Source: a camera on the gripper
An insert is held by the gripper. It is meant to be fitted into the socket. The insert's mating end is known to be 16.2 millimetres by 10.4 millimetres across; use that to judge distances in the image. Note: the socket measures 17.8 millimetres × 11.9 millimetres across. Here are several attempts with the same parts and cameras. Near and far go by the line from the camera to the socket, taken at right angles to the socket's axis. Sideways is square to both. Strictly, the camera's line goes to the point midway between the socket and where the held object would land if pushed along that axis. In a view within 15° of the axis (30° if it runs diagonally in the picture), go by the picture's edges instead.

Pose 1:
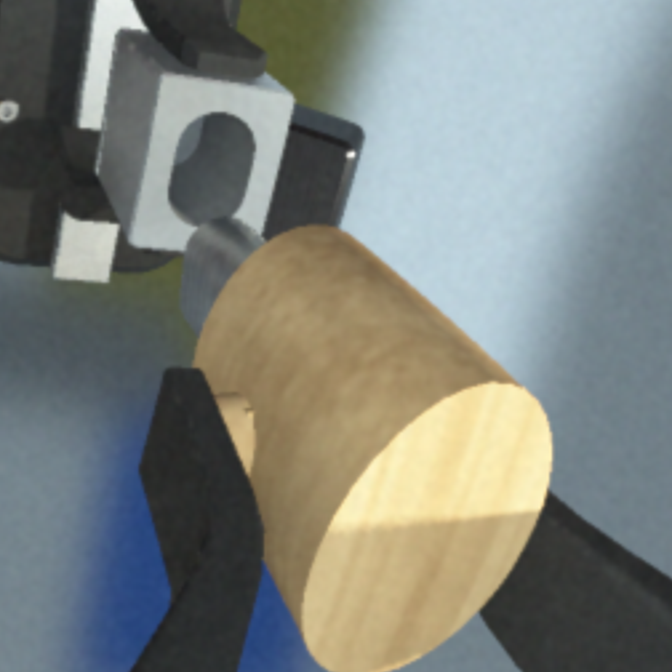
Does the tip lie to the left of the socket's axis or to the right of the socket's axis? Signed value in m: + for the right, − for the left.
-0.0023
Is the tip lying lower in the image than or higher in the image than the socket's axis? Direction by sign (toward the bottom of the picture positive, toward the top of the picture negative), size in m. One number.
0.0083
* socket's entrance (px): (212, 171)
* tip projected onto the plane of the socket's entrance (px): (187, 223)

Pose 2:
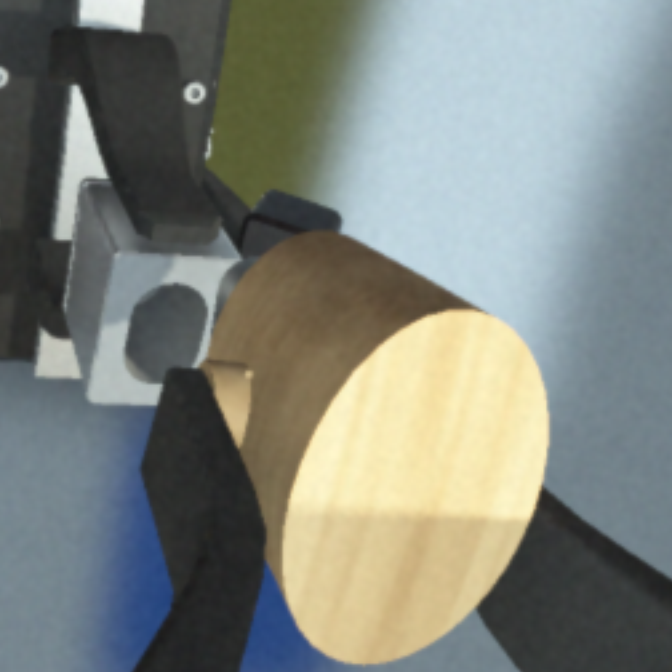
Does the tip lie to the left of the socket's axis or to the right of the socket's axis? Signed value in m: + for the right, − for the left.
0.0120
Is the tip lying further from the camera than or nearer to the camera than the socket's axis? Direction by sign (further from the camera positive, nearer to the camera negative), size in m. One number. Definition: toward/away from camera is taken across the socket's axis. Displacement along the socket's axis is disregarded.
-0.0042
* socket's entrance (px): (165, 335)
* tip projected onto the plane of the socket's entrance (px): (226, 277)

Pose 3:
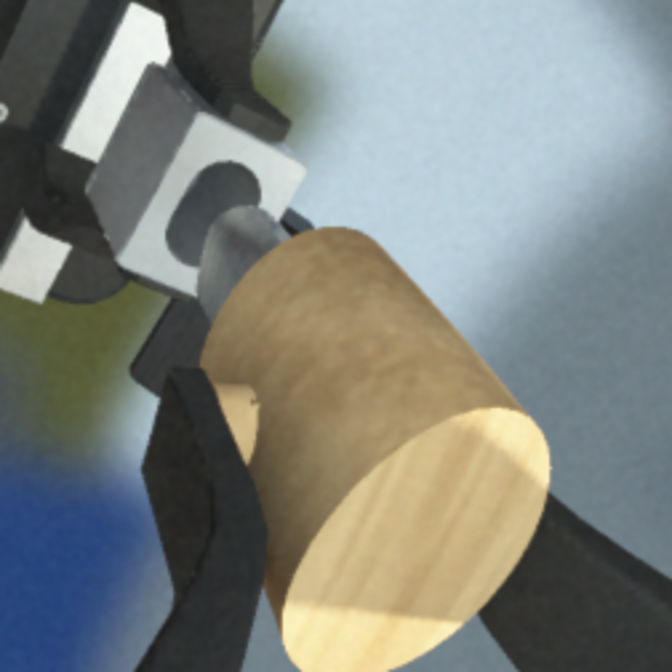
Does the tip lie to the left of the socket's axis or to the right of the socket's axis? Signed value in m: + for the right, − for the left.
-0.0009
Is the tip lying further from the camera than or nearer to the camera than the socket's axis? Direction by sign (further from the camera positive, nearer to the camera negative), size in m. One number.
-0.0019
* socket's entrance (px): (213, 215)
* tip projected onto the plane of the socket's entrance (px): (202, 209)

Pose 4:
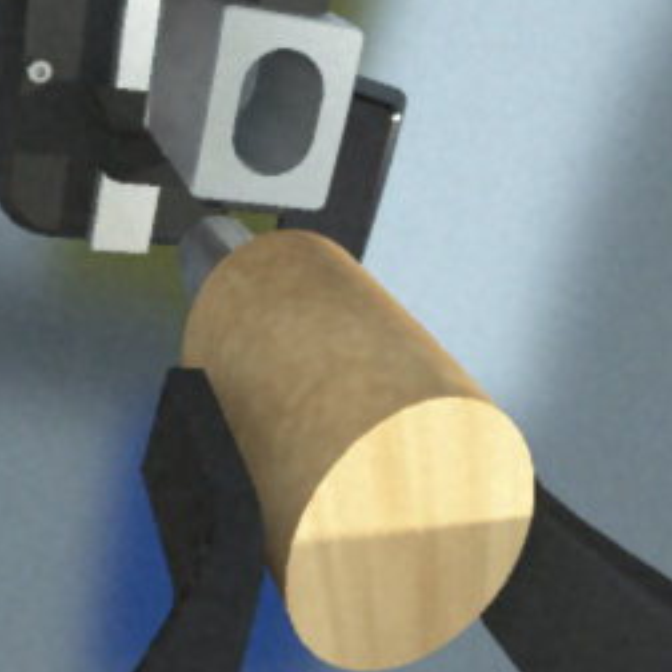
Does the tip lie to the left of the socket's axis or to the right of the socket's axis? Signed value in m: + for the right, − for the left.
-0.0192
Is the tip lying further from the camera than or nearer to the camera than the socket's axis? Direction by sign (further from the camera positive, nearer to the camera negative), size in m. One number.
0.0080
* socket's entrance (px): (278, 113)
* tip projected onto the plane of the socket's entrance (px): (203, 244)

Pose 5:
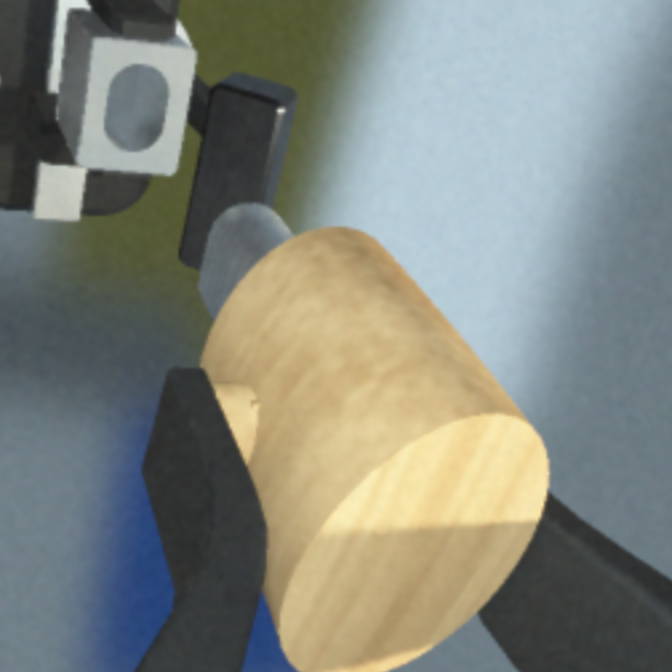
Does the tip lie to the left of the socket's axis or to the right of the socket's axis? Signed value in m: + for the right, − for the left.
0.0000
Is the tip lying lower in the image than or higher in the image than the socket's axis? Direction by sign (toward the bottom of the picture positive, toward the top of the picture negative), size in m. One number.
0.0000
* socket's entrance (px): (136, 108)
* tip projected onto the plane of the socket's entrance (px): (136, 108)

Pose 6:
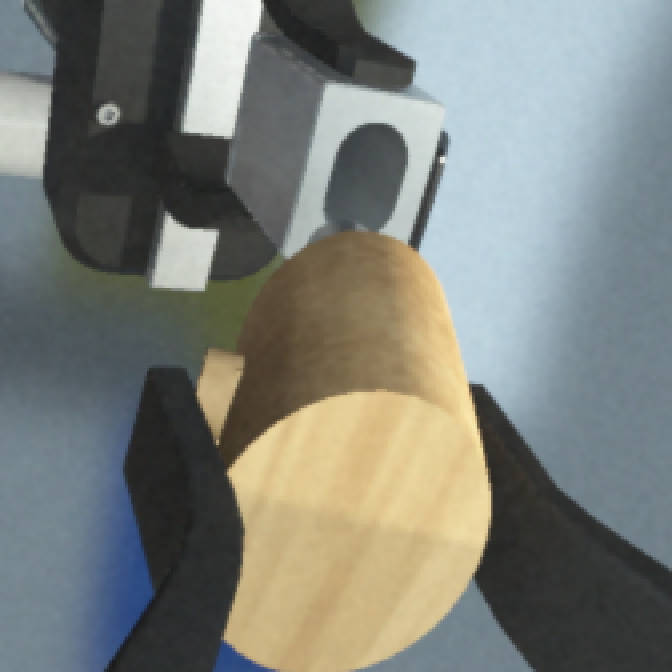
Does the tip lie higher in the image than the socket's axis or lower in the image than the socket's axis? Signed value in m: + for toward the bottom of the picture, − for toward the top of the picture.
0.0117
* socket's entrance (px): (366, 182)
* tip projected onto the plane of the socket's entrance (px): (312, 244)

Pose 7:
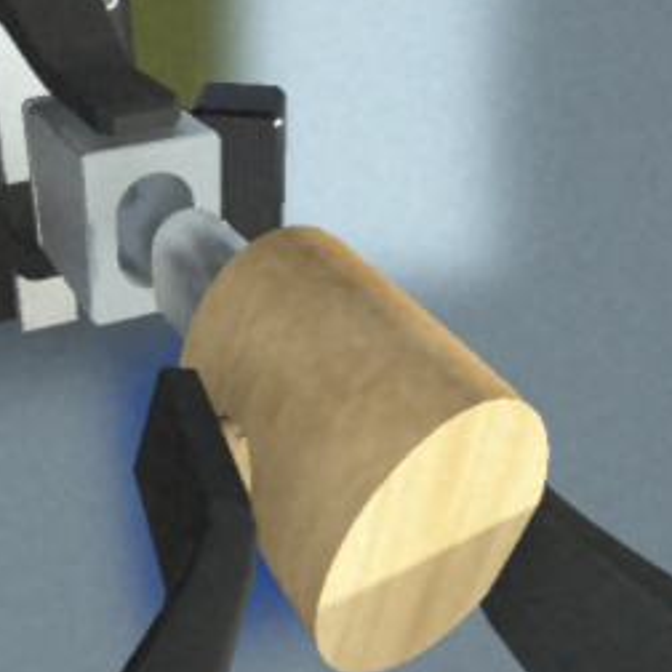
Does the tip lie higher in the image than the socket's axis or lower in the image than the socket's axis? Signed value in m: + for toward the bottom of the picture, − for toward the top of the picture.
-0.0001
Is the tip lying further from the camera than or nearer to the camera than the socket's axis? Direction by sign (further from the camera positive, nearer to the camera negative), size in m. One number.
-0.0004
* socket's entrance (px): (156, 232)
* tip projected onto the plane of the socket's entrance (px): (155, 230)

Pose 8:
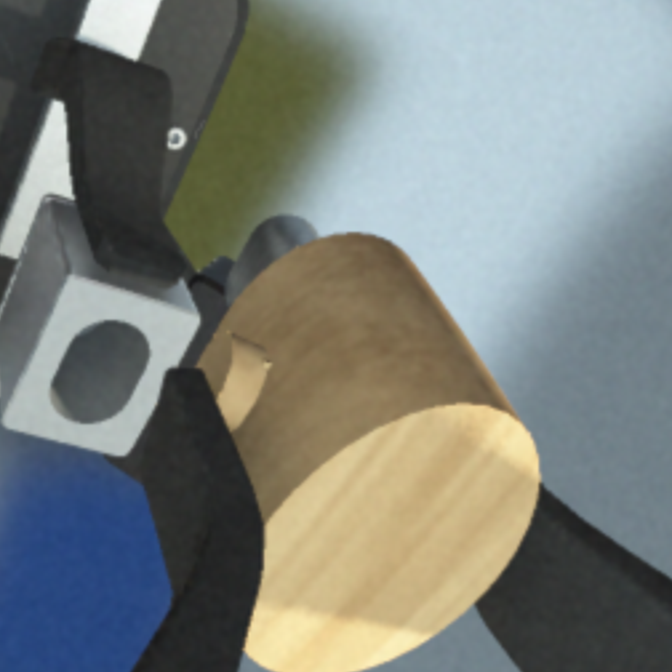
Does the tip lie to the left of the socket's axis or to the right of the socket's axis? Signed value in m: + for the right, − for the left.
0.0275
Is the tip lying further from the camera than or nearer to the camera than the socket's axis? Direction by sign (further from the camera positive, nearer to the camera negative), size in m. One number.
-0.0052
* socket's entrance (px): (99, 374)
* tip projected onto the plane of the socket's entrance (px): (270, 264)
